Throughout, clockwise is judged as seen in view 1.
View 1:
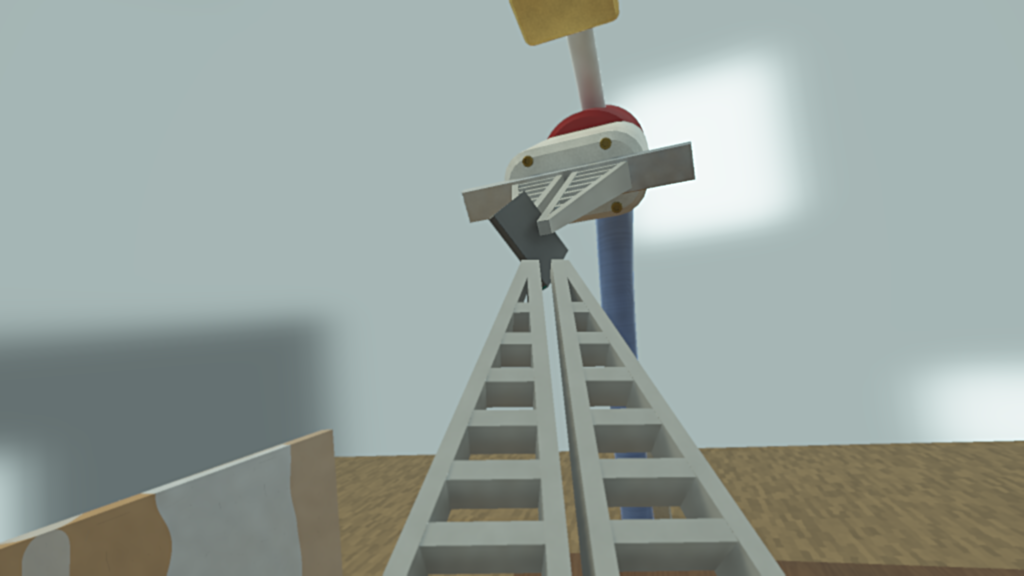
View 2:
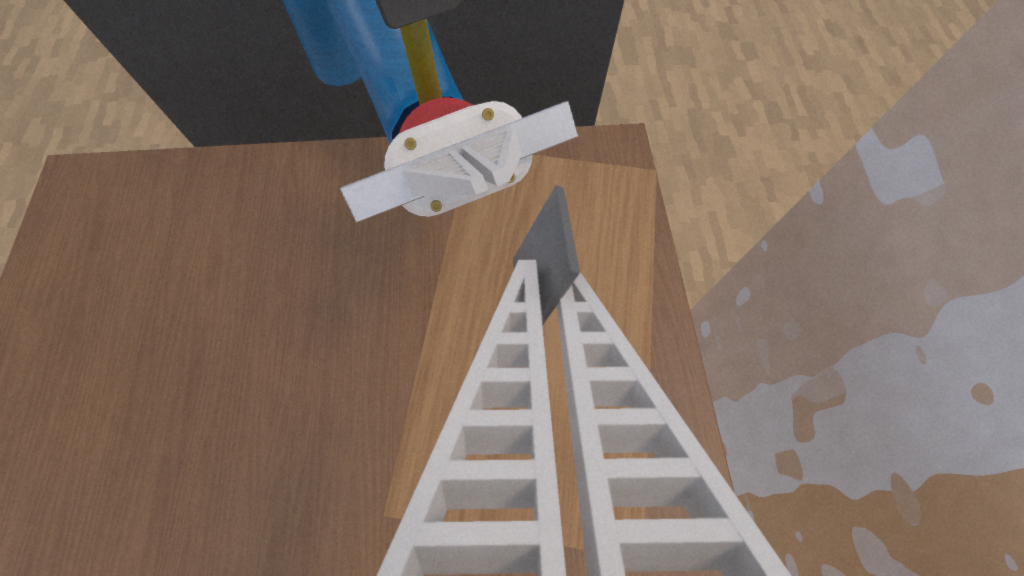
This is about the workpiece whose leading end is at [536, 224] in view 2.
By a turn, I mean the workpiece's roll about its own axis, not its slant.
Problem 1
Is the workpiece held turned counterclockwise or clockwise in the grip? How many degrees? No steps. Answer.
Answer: 24° counterclockwise
